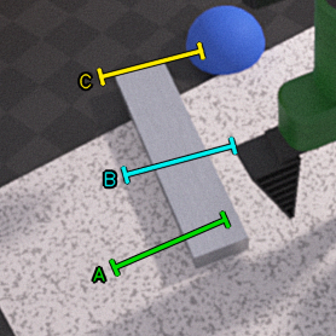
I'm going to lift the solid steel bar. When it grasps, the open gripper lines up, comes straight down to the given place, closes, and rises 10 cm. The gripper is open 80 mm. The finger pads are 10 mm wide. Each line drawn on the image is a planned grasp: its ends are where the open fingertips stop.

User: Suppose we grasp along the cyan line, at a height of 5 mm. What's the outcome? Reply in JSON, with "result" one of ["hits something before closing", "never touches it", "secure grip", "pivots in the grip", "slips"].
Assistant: {"result": "secure grip"}
